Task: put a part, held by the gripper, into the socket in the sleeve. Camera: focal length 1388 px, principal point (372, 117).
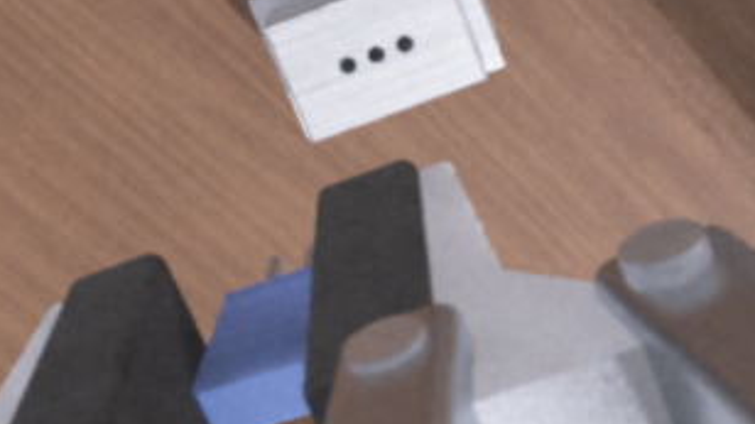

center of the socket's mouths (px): (376, 55)
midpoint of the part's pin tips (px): (313, 250)
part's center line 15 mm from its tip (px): (292, 337)
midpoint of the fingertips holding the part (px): (287, 329)
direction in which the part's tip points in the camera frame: [0.07, -0.35, 0.93]
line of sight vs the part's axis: 27 deg
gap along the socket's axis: 43 mm
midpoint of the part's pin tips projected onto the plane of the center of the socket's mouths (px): (334, 90)

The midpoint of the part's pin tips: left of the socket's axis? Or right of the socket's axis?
left

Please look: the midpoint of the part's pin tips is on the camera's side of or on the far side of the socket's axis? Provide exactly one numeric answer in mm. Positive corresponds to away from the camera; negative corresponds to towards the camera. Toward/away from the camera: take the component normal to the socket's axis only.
5

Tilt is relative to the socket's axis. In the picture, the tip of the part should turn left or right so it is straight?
left

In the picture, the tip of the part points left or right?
right

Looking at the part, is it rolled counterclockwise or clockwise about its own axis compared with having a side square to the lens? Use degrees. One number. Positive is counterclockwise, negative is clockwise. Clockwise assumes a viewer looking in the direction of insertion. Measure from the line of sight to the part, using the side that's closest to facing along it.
35

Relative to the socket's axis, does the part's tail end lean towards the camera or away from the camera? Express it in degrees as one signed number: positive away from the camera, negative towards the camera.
1
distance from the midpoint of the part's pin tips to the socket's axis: 6 mm
